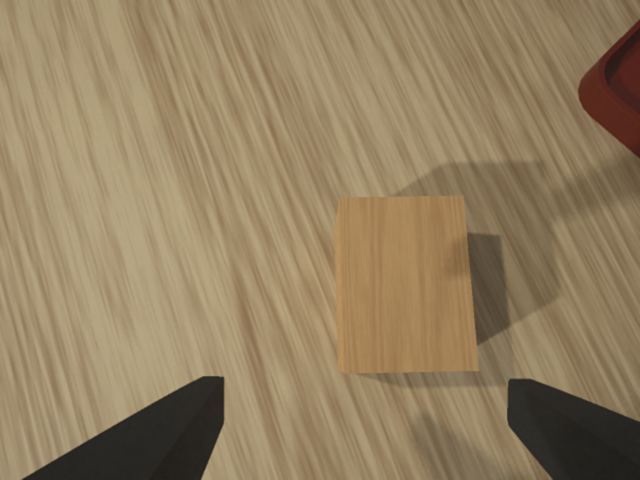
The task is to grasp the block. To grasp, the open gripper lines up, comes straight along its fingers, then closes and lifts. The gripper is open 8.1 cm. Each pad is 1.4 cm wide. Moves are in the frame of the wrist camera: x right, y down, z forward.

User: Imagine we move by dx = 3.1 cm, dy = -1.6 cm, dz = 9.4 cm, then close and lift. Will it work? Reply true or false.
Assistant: true

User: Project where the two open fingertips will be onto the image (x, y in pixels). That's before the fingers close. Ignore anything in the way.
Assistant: (327, 302) and (497, 303)
